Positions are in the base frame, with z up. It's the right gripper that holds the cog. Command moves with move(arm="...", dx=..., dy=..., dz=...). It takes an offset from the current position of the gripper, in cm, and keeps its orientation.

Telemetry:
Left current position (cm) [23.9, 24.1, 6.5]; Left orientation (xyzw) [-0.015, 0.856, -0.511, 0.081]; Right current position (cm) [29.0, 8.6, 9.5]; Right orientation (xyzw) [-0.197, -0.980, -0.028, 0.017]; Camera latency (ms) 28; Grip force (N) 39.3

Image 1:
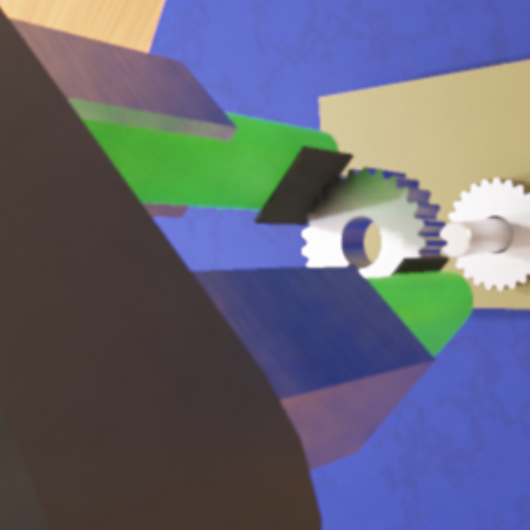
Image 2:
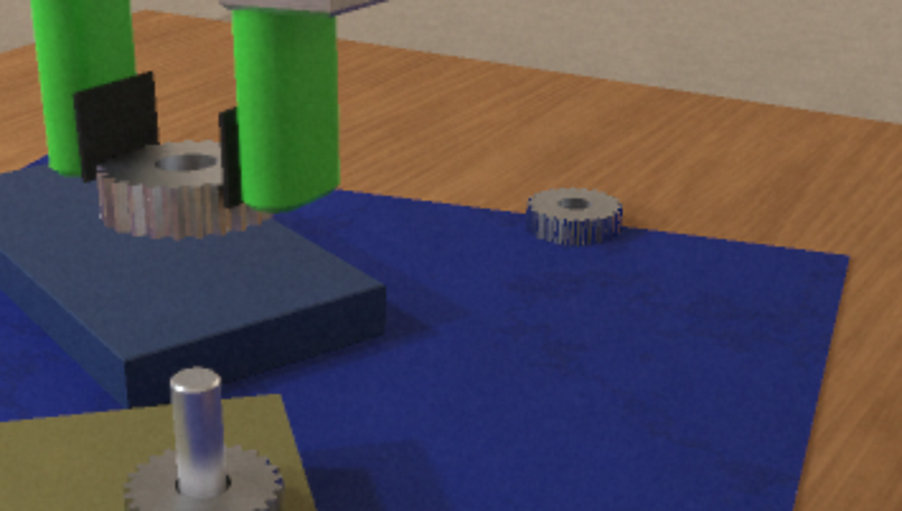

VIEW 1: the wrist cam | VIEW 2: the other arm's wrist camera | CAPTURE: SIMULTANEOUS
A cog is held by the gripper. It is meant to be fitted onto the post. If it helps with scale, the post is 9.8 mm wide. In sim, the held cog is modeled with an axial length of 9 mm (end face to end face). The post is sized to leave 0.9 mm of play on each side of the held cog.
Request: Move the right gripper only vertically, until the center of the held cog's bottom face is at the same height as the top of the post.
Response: move(arm="right", dx=0.0, dy=0.0, dz=-3.4)
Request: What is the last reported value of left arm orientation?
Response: [-0.015, 0.856, -0.511, 0.081]
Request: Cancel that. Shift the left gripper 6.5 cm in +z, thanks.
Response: move(arm="left", dx=0.0, dy=0.0, dz=6.5)
